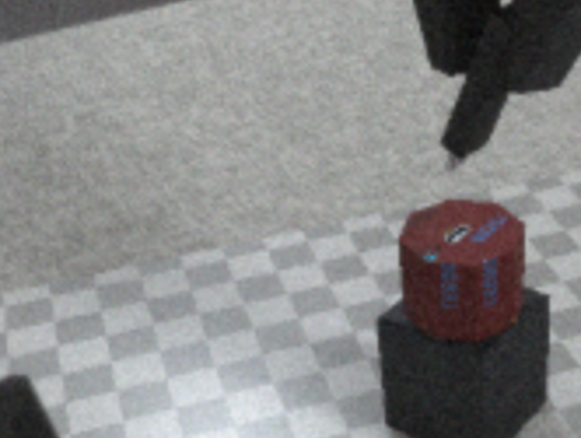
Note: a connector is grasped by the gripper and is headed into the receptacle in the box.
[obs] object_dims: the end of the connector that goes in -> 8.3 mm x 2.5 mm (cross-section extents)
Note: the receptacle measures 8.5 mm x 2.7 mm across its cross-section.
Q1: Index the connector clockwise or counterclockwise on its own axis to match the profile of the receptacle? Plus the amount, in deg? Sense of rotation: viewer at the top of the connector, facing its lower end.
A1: Hard to tell from this view: probably between 26.0 degrees clockwise and 26.0 degrees counterclockwise. I'd look again from closer, or from another side.
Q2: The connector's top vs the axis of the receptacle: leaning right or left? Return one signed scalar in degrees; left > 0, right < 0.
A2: -19.9
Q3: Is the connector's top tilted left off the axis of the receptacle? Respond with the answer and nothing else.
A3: no
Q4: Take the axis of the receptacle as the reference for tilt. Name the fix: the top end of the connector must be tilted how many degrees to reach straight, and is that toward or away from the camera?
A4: 10.2 degrees away from the camera
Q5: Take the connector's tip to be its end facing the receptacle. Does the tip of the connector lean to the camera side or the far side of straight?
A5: It leans to the far side, by 10.2°.
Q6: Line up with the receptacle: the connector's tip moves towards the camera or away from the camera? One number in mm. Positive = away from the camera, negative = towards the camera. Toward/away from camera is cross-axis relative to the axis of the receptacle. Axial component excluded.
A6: 0.0
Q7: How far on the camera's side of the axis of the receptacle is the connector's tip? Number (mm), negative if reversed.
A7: 0.0
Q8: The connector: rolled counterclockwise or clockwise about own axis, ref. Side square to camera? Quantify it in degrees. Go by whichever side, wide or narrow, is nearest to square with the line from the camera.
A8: Can't tell exactly from this view: somewhere between 57.0 degrees clockwise and 6.0 degrees clockwise. A closer look or another angle would help.
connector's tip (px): (455, 164)
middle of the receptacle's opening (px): (457, 234)
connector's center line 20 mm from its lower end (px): (479, 104)
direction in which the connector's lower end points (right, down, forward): [-0.34, 0.64, 0.69]
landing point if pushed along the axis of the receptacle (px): (457, 234)
